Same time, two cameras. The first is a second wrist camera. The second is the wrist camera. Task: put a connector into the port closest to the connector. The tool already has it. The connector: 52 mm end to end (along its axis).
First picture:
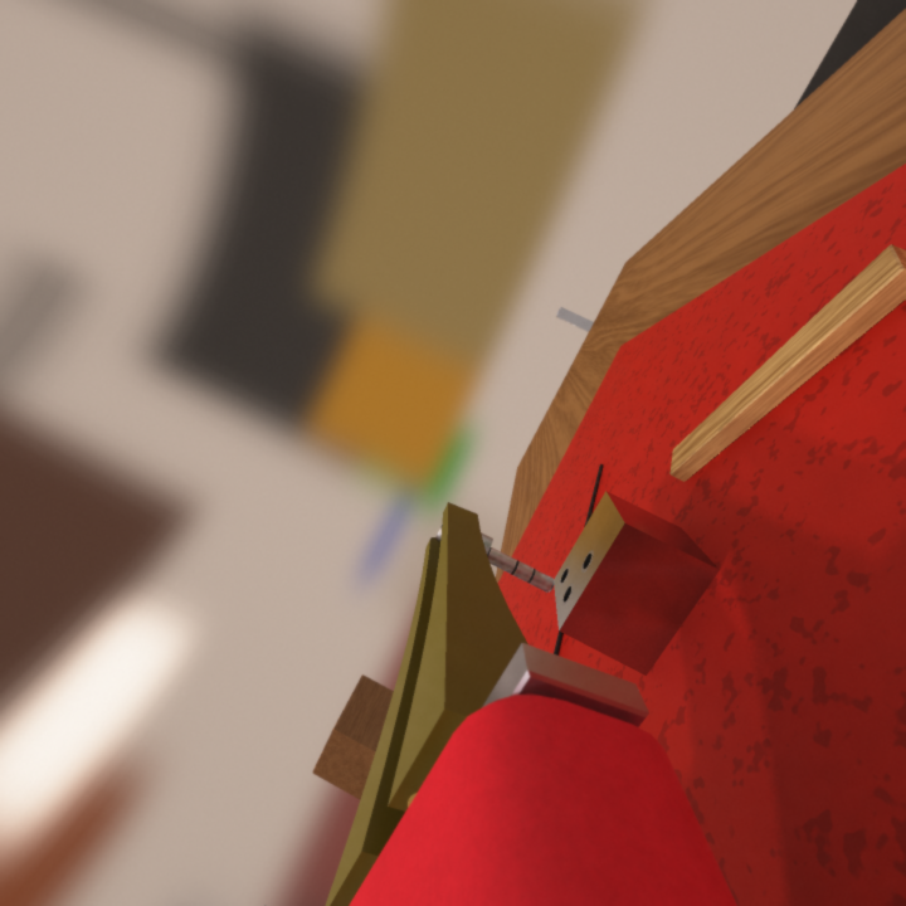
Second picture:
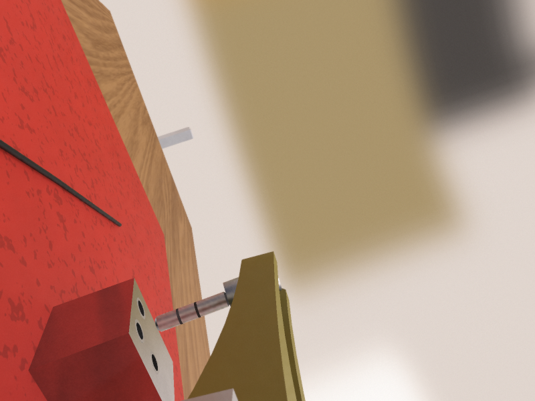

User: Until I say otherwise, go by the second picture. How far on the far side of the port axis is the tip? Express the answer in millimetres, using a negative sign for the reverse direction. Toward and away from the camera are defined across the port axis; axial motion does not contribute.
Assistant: -0.1
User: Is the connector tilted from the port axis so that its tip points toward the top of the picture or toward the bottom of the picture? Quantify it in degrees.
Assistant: 0°
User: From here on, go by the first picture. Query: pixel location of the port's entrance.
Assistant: (567, 594)
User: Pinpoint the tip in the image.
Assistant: (551, 586)
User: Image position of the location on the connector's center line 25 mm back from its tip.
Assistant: (497, 558)
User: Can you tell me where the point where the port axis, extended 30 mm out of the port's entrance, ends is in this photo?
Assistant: (501, 560)
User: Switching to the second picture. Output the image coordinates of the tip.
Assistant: (156, 324)
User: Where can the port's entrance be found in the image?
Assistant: (139, 331)
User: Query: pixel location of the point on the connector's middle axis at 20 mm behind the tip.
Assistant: (204, 307)
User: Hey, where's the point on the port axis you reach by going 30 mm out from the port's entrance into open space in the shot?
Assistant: (211, 304)
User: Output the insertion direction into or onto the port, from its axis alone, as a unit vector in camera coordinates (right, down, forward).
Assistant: [-0.94, 0.33, -0.11]
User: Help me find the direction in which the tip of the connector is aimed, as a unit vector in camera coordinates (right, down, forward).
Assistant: [-0.94, 0.33, -0.10]
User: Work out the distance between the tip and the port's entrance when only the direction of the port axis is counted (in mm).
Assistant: 7.0
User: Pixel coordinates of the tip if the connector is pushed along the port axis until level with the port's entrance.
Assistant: (139, 331)
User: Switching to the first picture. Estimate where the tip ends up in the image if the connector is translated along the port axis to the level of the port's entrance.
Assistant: (567, 594)
